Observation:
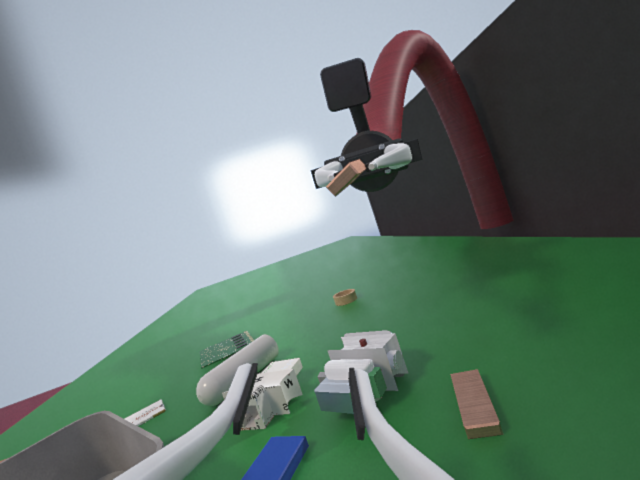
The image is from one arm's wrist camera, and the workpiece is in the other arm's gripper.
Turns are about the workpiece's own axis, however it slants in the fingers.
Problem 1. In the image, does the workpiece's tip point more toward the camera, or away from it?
toward
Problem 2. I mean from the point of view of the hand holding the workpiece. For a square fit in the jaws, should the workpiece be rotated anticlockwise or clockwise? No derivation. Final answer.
anticlockwise
